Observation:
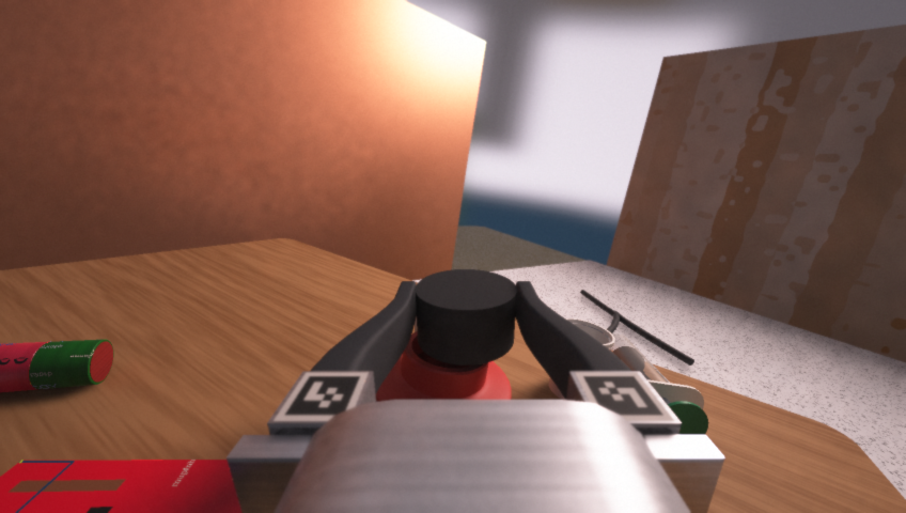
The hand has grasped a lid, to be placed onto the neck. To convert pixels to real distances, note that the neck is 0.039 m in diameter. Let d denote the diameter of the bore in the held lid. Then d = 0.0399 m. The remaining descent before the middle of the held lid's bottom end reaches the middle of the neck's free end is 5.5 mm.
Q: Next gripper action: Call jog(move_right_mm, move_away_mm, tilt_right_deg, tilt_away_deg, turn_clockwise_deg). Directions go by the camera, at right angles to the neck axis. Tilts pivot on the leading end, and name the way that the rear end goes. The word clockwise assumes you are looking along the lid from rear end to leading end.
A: jog(-7.3, -2.8, 8, 4, 0)
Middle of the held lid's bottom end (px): (465,336)
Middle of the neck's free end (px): (447,347)
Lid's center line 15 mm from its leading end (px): (465,306)
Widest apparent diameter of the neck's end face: 84 px
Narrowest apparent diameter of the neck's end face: 43 px
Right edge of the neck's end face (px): (488,354)
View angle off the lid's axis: 58 deg
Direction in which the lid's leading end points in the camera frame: [0.00, 0.95, 0.31]
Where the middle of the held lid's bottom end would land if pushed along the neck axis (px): (463,346)
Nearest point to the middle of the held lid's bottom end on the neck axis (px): (449,336)
